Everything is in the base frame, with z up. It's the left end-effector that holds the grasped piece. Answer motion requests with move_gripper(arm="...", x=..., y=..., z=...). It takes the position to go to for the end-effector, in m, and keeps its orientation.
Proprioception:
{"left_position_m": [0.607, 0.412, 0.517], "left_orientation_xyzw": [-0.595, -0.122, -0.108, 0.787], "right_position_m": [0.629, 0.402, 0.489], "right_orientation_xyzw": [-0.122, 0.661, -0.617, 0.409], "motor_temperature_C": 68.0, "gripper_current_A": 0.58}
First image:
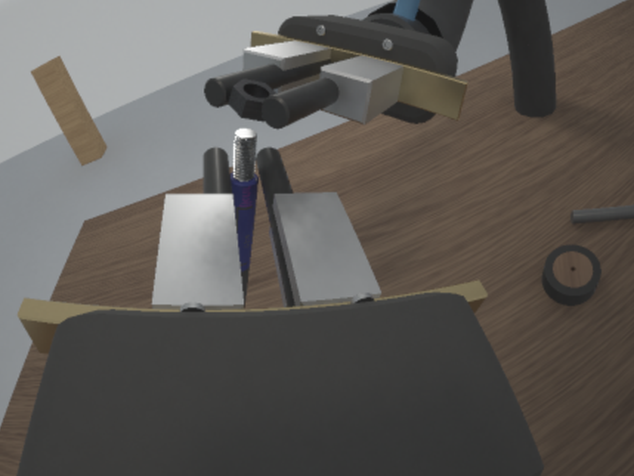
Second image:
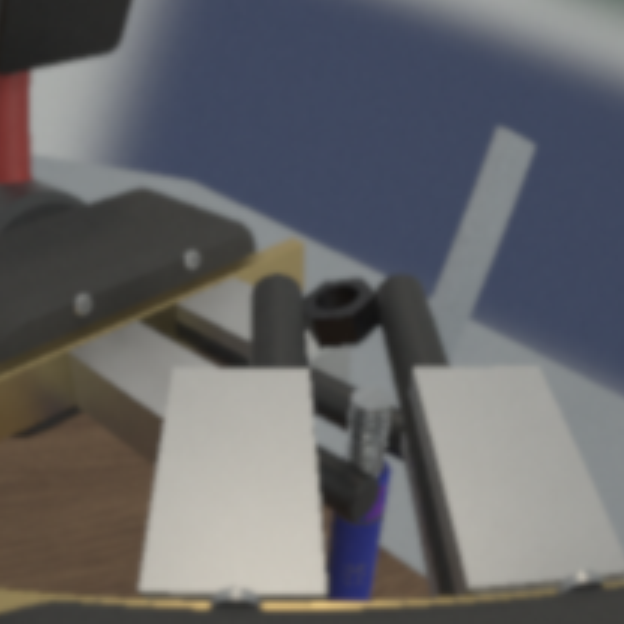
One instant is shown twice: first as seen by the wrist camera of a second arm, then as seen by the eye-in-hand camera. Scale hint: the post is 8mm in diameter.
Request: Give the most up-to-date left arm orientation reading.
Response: [-0.595, -0.122, -0.108, 0.787]
